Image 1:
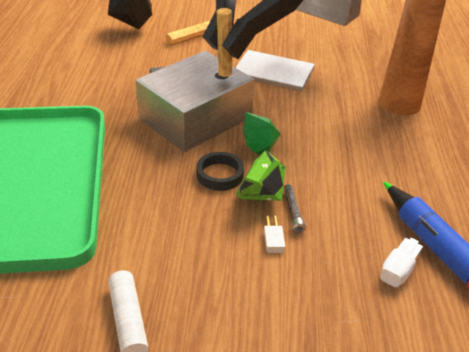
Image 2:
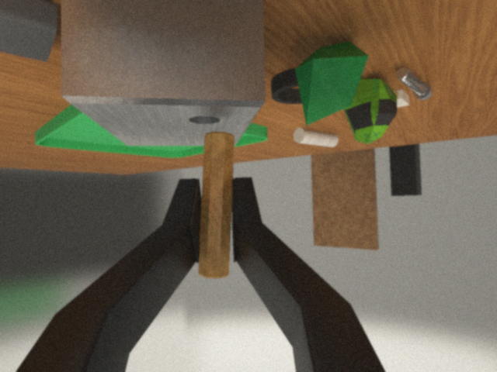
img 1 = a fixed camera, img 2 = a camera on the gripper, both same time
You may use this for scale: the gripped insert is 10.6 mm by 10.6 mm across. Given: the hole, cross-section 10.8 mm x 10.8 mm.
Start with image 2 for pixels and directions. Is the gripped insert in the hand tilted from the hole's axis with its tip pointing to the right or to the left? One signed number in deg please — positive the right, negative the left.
+4
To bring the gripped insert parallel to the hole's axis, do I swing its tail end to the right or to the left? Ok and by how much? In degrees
right, 4 degrees
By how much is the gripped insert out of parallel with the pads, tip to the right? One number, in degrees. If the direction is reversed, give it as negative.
+4
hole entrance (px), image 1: [221, 75]
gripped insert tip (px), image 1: [225, 73]
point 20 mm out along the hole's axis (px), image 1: [222, 52]
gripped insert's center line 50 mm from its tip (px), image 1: [224, 11]
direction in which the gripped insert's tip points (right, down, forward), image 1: [0.00, 0.79, 0.61]
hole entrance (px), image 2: [204, 120]
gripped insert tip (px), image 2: [219, 134]
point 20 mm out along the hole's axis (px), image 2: [205, 176]
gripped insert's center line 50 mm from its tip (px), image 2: [214, 273]
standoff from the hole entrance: 4.7 mm
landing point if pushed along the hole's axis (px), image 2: [219, 121]
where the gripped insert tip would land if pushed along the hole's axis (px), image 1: [225, 79]
